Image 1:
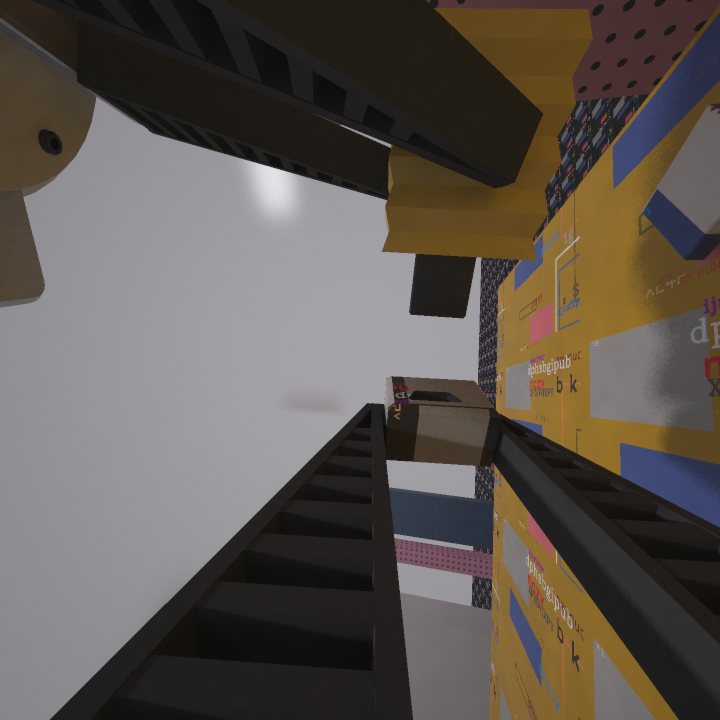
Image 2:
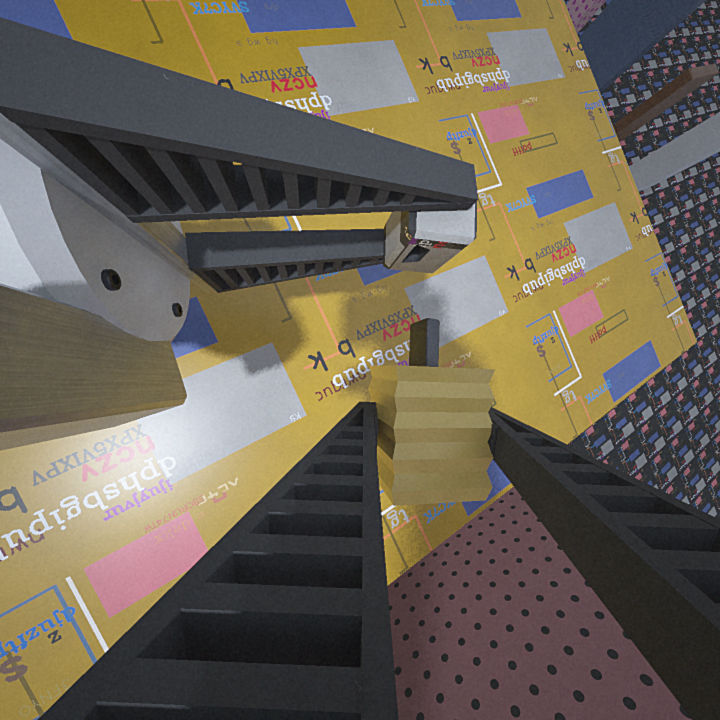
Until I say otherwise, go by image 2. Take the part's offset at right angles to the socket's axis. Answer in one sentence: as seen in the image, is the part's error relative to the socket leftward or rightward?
Its error is rightward.
